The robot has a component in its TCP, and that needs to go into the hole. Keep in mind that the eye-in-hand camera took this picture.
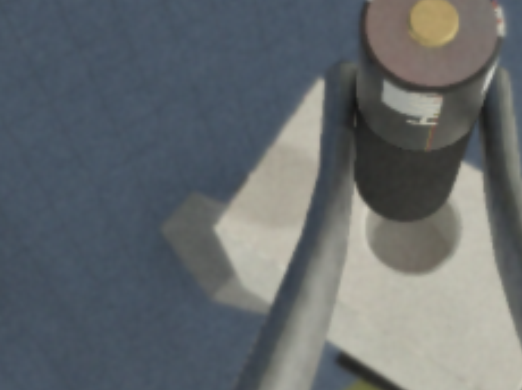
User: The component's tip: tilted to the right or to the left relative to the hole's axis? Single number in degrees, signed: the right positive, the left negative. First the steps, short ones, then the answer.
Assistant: Tip at [404, 173]
50 mm back along its center line: [432, 24]
If it were straight, that would be at [419, 13]
The difference has a component of 13.9 px to the right
At about 10.26 px/mm, that's 13.9 / 10.26 = 1.4 mm
Its tail end leans asin(1.4 / 50) = 2° that way, so its tip points to the left
Final answer: -2

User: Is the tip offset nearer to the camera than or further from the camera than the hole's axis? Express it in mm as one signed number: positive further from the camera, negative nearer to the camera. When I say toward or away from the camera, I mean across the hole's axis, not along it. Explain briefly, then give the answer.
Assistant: Tip at [404, 173], hole at [411, 226]
Gap along the axis ≈ 26.2 mm
Pushed straight in, it lands at [399, 223]
Its miss has a component of 1.5 px further from the camera
Scale that way ≈ 5.95 px/mm
Offset = 1.5 / 5.95 = 0.3 mm
Final answer: 0.3

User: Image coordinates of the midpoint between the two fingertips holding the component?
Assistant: [416, 75]

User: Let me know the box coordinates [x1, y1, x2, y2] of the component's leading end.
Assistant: [353, 125, 454, 222]

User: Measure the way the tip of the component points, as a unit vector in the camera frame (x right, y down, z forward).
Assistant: [-0.04, 0.37, 0.93]

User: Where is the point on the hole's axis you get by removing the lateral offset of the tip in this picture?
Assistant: [418, 176]
